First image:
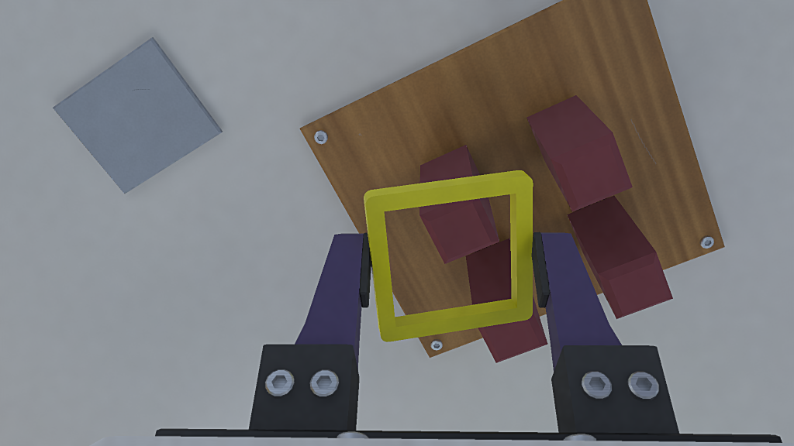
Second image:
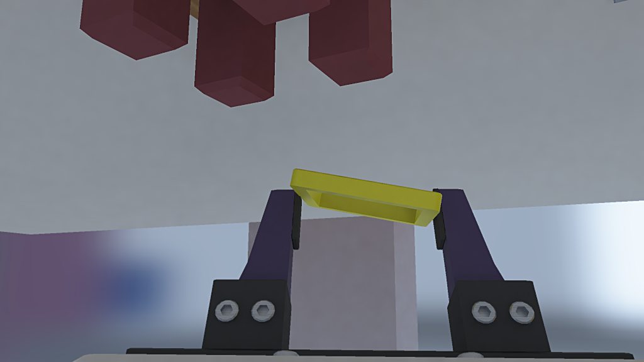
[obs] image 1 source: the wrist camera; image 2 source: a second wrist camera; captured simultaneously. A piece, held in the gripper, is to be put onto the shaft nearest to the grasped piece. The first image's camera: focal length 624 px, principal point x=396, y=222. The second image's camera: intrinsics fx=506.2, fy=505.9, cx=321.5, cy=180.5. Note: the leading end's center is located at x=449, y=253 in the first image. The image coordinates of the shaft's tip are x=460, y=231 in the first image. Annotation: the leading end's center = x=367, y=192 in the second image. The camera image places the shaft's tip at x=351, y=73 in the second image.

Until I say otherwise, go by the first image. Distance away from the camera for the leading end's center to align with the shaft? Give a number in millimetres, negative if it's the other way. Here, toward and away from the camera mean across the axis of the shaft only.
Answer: 9.3

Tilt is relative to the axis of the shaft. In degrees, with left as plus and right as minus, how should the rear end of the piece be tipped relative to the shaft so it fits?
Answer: +11°

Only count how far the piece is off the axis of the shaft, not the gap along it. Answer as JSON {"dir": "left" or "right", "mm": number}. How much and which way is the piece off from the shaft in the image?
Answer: {"dir": "left", "mm": 3.2}

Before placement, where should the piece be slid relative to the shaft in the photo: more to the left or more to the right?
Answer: It should be slid more to the right.

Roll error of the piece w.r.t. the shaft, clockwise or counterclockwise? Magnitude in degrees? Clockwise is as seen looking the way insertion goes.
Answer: 21 degrees clockwise

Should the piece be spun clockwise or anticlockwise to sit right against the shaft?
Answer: anticlockwise

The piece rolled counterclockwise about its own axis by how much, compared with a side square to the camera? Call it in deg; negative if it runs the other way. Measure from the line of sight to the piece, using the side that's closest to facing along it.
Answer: -22

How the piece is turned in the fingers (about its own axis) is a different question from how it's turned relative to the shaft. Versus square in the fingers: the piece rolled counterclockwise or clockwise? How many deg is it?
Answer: 4 degrees counterclockwise

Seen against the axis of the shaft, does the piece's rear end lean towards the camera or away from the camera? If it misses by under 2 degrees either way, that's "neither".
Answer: neither
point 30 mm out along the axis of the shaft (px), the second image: x=352, y=184
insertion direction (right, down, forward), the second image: [0.00, -0.98, 0.20]
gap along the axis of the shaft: 30.5 mm
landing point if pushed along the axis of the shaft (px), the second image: x=366, y=86
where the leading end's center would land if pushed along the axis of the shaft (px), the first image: x=445, y=202

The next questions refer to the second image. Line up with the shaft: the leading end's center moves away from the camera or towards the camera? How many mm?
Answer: 9.0 mm towards

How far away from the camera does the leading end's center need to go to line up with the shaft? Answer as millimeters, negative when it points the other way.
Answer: -9.0
